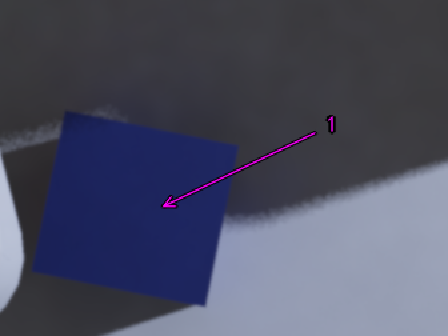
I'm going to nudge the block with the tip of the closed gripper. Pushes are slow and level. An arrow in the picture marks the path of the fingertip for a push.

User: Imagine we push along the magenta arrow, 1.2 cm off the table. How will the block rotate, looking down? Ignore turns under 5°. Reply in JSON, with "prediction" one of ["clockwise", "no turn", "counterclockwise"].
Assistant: {"prediction": "counterclockwise"}
